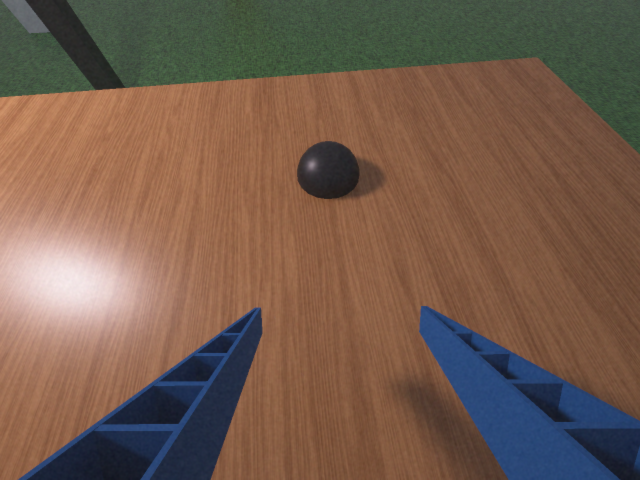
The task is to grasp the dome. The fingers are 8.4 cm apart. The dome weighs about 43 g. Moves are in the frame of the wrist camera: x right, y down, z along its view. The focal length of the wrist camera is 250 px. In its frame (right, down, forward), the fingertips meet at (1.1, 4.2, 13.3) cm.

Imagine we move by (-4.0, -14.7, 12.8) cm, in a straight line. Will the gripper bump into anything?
Yes.

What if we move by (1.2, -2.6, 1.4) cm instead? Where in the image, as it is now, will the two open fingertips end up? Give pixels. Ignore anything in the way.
(288, 268) and (431, 267)

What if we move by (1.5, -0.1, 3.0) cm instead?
(295, 303) and (424, 302)

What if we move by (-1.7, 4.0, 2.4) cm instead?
(243, 371) and (377, 371)

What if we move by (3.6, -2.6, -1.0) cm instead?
(330, 273) and (502, 272)

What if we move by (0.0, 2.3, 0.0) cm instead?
(261, 364) and (420, 363)
